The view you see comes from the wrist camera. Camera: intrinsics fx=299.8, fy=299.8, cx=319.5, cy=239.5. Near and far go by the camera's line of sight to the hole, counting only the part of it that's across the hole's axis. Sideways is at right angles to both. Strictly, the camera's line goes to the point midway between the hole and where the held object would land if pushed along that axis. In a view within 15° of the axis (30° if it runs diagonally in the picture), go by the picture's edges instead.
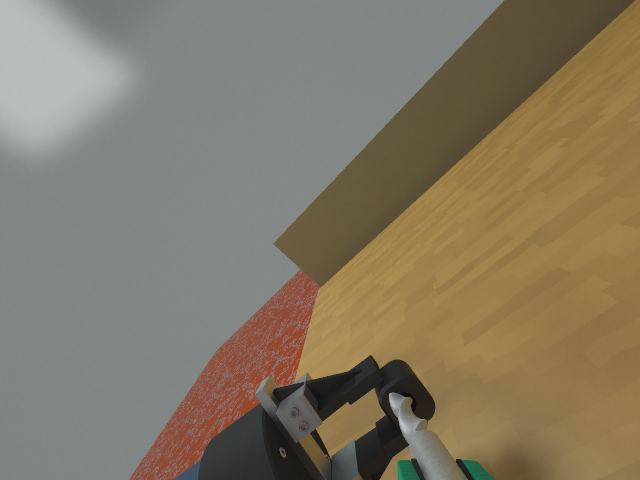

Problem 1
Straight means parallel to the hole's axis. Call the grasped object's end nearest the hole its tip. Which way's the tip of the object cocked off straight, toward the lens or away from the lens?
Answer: Away

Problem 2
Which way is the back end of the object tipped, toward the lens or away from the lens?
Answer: Toward the lens

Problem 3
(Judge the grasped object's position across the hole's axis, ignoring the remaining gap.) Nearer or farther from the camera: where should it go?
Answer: farther

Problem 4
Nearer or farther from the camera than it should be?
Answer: nearer

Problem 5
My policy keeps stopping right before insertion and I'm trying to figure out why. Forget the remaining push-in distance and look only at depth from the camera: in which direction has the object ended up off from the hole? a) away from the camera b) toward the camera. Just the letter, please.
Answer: b

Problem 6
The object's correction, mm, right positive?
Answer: 1.1 mm
